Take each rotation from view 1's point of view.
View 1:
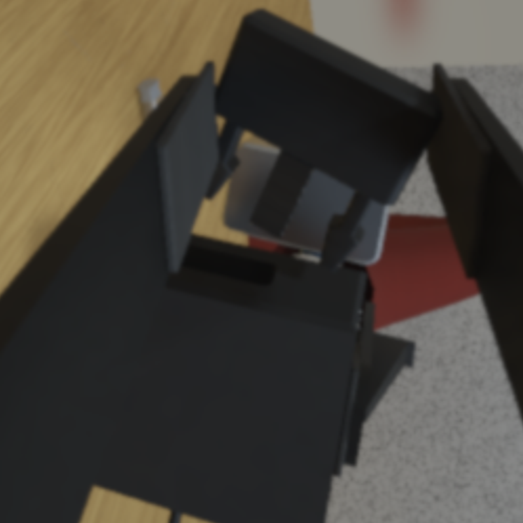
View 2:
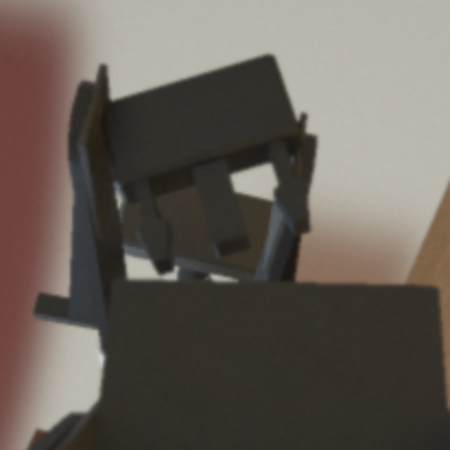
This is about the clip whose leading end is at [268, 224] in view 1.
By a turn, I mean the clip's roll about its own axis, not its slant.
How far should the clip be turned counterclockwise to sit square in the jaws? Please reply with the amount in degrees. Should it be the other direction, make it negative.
17

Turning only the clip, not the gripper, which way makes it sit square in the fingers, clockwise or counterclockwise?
counterclockwise

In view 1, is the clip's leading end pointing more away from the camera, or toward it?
away
